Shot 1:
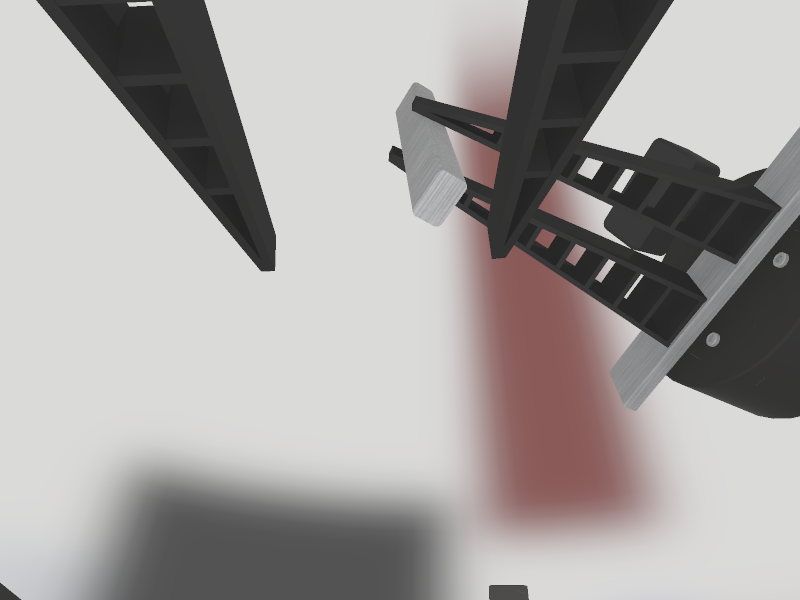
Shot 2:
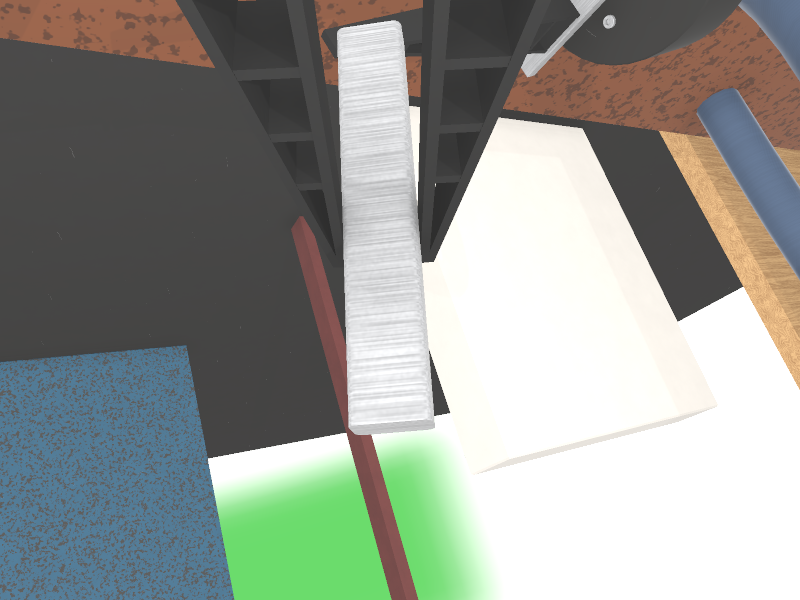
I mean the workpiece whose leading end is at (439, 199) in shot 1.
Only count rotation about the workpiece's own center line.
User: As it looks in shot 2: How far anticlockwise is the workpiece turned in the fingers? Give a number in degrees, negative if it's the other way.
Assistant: +7
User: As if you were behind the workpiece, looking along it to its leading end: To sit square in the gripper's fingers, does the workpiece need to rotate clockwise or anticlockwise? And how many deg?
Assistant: Clockwise, 7°
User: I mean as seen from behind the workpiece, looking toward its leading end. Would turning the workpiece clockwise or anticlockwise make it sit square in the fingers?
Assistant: Clockwise
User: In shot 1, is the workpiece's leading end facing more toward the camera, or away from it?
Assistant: Toward
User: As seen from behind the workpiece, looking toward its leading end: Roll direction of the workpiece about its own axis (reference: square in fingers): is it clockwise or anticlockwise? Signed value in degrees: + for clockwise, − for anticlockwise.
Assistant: -7
